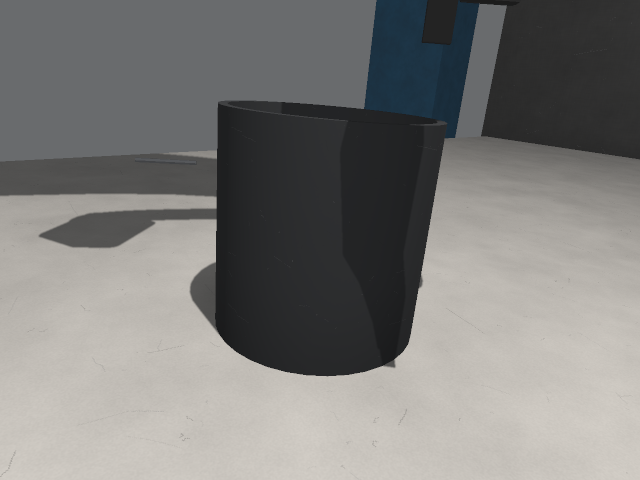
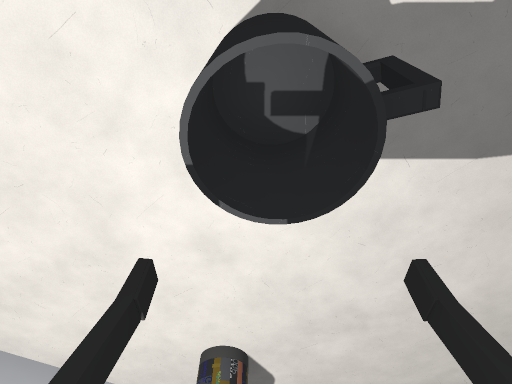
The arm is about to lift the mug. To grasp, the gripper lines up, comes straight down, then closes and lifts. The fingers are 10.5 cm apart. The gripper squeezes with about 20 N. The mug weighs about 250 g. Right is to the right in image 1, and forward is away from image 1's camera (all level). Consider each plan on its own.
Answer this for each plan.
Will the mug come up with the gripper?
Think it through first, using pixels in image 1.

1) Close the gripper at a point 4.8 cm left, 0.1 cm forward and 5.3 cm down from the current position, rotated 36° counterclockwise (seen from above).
Open fingertips: (259, 144) and (387, 199)
Their height above the table: 6.9 cm
Way in: clear.
The fingers overlap it by 2.1 cm from their tips.
Width at the pads: 8.6 cm
Once gripped, the pads press on it about 10° from head-on.
Weight: about 250 g
Center of mass: (319, 234), 1.2 cm horizontally from the middle of where it's gripped
The pads can hold that.
Answer: Yes.

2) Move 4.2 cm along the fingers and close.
Open fingertips: (455, 170) and (422, 134)
Their height above the table: 8.1 cm
Way in: clear.
The fingers overlap it by 1.0 cm from their tips.
They meet a corner or a slope.
That's too steep for friction to hold.
Answer: No.

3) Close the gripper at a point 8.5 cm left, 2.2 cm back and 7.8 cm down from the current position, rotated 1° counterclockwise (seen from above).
Open fingertips: (129, 296) and (239, 199)
Their height above the table: 4.5 cm
Way in: a finger hits the mug at (250, 101).
Answer: No.

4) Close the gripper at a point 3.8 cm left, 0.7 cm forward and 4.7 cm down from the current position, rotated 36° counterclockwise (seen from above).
Open fingertips: (282, 132) and (419, 177)
Their height above the table: 7.6 cm
Way in: clear.
The fingers overlap it by 1.5 cm from their tips.
Width at the pads: 8.7 cm
Once gripped, the pads press on it head-on.
Weight: about 250 g
Center of mass: (319, 234), 0.3 cm horizontally from the middle of where it's gripped
The pads can hold that.
Answer: Yes.

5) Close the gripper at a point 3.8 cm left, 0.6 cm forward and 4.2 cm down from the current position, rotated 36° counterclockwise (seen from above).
Open fingertips: (282, 121) and (422, 161)
Their height above the table: 8.1 cm
Way in: clear.
The fingers overlap it by 1.0 cm from their tips.
Width at the pads: 8.7 cm
Once gripped, the pads press on it head-on.
Weight: about 250 g
Center of mass: (319, 234), 0.4 cm horizontally from the middle of where it's gripped
The pads can hold that.
Answer: Yes.
